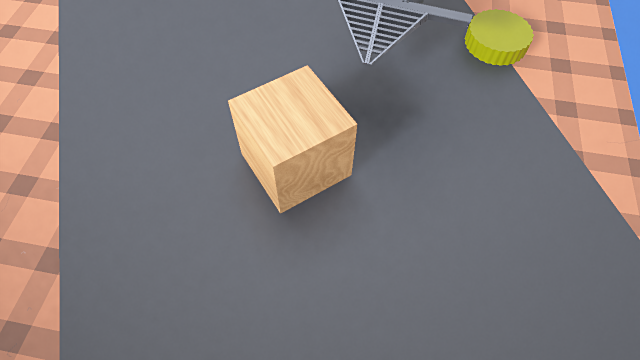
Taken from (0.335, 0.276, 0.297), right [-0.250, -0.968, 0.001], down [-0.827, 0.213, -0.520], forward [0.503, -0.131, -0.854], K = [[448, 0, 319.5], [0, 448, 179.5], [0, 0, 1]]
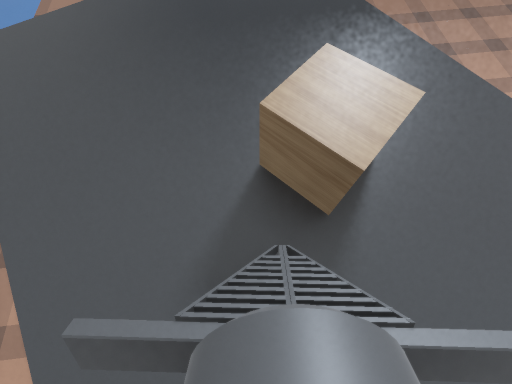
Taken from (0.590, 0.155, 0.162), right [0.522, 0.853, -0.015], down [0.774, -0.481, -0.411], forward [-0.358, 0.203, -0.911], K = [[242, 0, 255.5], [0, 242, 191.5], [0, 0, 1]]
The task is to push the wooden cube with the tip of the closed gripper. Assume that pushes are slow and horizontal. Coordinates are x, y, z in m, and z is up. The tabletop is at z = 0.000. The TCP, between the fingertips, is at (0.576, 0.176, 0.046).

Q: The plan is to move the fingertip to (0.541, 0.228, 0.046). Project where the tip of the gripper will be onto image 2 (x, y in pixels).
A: (324, 148)

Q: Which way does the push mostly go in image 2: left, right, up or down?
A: up

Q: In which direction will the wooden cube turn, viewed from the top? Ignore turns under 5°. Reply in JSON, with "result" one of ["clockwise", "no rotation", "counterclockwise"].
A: {"result": "no rotation"}

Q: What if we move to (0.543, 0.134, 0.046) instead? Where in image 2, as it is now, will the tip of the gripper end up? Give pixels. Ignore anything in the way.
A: (173, 236)

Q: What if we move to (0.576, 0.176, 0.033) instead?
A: (279, 253)
